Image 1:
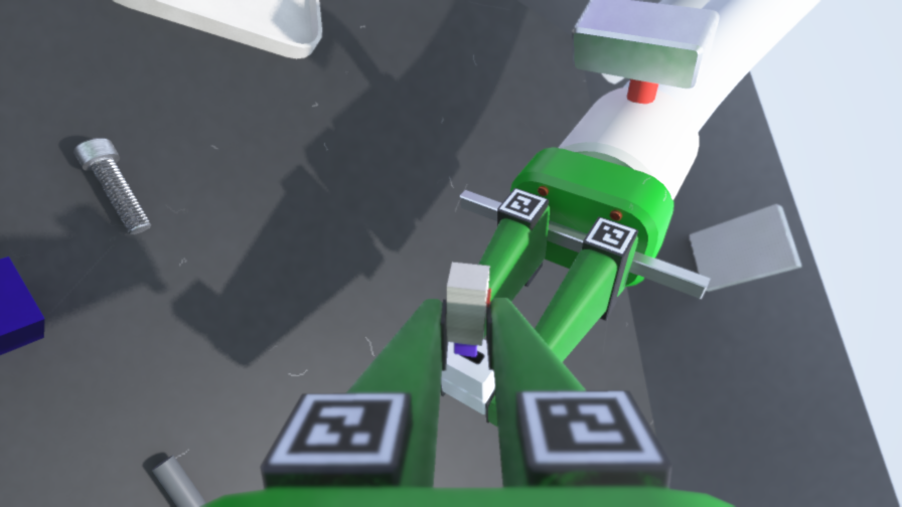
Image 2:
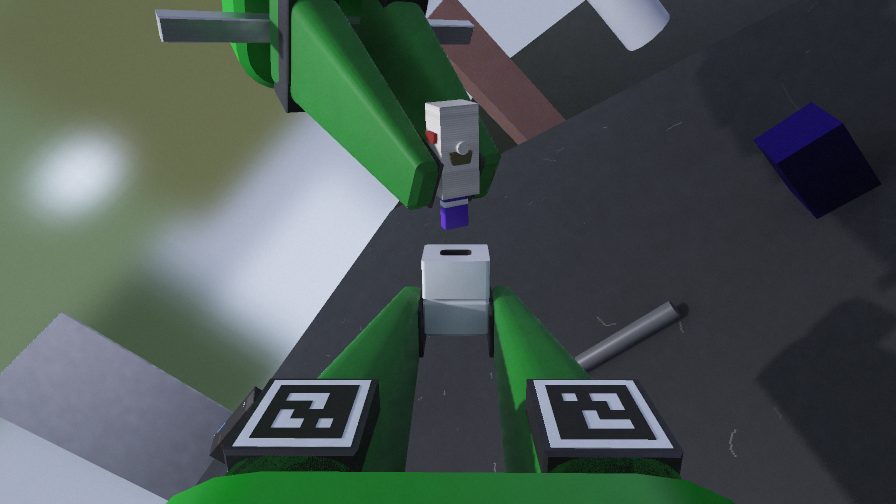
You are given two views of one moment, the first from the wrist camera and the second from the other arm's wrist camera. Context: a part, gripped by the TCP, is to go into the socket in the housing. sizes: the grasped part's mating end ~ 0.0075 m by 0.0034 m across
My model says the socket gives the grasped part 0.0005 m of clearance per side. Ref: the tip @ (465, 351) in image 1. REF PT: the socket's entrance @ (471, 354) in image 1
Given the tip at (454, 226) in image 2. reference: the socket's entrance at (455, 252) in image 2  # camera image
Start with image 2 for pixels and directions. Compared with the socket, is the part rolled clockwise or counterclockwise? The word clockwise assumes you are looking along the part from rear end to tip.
Counterclockwise

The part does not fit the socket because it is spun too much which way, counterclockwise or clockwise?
counterclockwise

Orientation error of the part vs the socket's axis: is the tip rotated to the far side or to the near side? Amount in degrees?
Far side, 6 deg

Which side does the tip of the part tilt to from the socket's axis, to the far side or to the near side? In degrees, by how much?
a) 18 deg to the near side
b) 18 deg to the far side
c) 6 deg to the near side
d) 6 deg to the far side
d

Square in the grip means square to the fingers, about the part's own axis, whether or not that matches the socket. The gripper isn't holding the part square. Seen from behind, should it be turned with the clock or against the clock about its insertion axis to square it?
It should be turned against the clock.

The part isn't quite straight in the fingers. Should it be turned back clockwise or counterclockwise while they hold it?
It should be turned back counterclockwise, 7 degrees.

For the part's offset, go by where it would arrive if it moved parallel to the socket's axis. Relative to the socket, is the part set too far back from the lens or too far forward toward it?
Too far back from the lens, 4 mm.

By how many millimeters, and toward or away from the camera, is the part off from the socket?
4 mm away from the camera.

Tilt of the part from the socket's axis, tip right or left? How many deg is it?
Right, 1 deg

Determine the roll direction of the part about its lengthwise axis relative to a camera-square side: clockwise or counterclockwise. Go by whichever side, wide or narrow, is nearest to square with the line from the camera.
Counterclockwise
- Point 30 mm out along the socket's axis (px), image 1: (468, 299)
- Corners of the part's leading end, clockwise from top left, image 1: (454, 346), (477, 348), (476, 357), (453, 354)
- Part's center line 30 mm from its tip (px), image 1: (468, 287)
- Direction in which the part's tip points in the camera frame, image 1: [-0.01, 0.75, 0.66]
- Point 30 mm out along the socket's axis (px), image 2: (454, 146)
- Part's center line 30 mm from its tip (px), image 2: (451, 120)
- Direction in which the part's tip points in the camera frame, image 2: [0.03, 0.91, 0.42]
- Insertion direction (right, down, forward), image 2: [0.01, 0.94, 0.33]
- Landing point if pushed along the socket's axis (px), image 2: (455, 248)
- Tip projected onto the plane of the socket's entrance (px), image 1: (466, 362)

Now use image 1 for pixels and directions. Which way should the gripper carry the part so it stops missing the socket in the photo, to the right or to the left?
It should carry it to the right.

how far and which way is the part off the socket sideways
2 mm left

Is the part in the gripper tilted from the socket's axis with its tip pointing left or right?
Left
